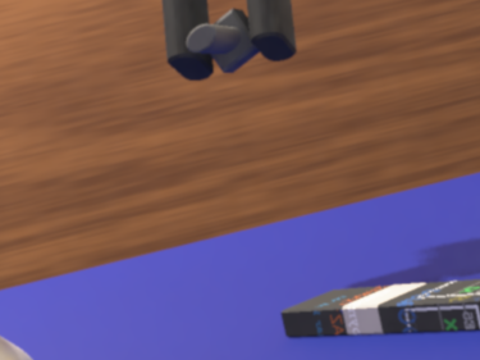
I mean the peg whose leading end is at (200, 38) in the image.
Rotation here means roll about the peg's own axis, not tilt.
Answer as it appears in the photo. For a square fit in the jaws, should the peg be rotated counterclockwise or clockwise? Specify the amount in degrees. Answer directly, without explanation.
24 deg clockwise
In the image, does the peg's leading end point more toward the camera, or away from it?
toward
